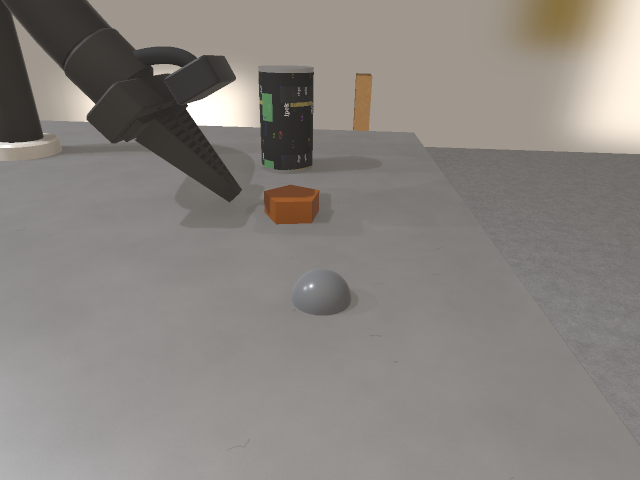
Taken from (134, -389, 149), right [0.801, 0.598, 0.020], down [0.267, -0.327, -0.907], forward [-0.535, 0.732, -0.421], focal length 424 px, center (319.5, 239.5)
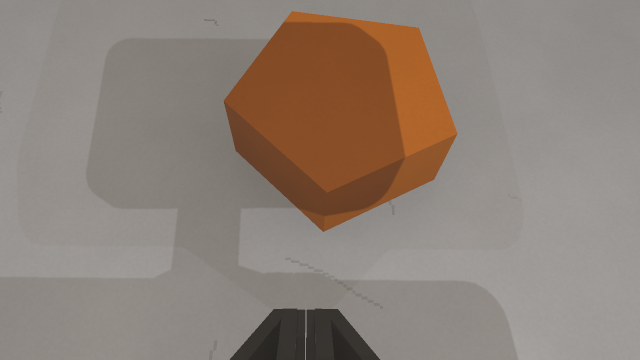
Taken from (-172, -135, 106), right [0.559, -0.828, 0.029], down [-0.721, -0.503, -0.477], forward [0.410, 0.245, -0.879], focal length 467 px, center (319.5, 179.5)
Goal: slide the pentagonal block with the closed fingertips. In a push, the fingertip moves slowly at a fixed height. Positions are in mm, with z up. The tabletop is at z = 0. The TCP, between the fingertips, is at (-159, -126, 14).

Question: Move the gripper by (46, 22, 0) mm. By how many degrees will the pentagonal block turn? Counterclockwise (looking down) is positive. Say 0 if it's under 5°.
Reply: 0
